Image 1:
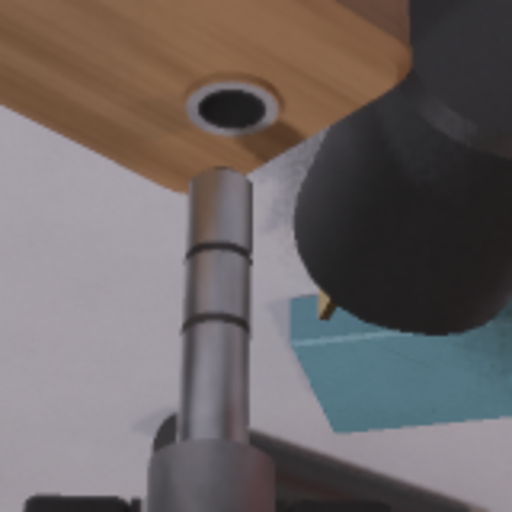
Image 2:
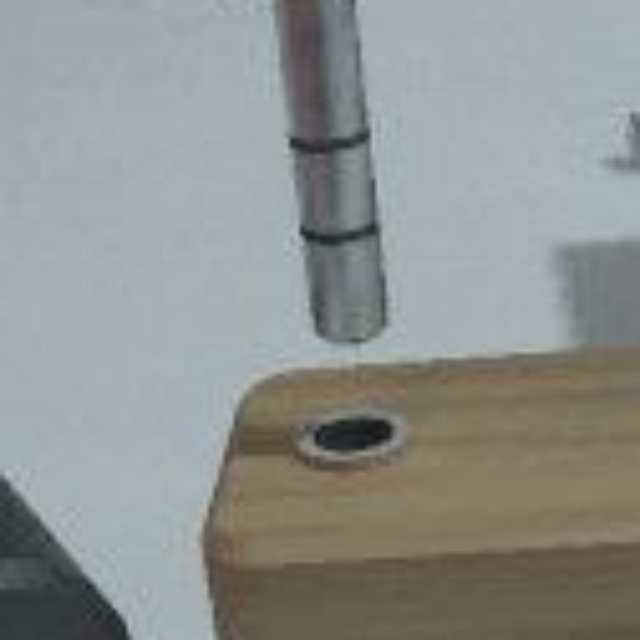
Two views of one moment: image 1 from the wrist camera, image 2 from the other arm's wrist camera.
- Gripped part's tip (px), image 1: (221, 179)
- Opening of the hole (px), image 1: (232, 109)
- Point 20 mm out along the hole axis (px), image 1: (227, 281)
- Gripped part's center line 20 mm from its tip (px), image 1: (215, 363)
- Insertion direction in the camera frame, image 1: [0.02, -0.77, 0.64]
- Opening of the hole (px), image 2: (353, 434)
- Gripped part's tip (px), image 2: (352, 335)
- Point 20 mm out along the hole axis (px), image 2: (326, 204)
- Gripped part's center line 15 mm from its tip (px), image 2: (331, 158)
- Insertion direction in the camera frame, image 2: [0.07, 0.90, 0.43]
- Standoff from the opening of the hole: 8.6 mm
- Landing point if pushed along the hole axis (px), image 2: (363, 431)
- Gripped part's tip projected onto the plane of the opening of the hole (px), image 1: (223, 107)
